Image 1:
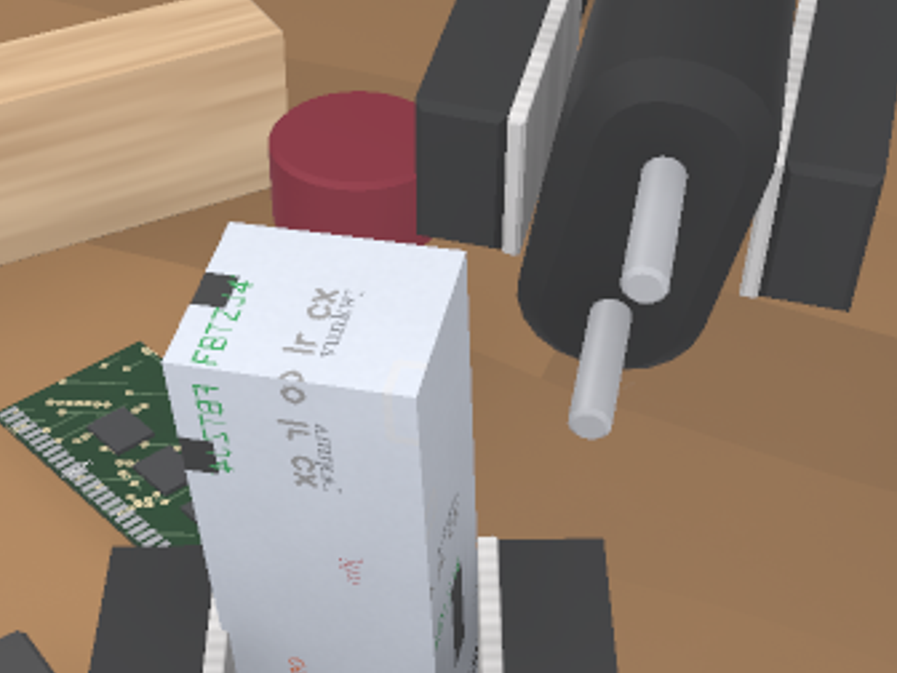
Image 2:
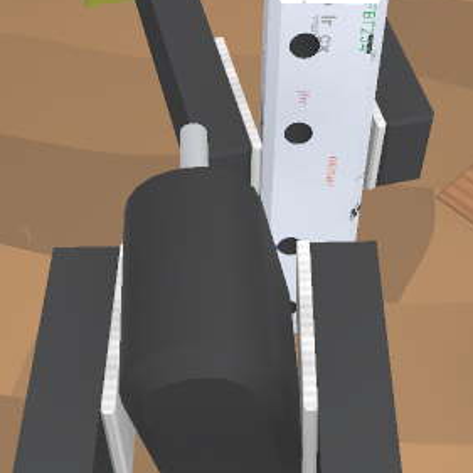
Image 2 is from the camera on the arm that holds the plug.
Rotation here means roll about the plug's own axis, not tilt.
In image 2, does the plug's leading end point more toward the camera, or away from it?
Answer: Away

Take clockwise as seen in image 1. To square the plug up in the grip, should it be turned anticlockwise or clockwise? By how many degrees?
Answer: Anticlockwise, 10.6°

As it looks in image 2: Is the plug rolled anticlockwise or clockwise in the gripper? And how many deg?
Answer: Anticlockwise, 10.6°
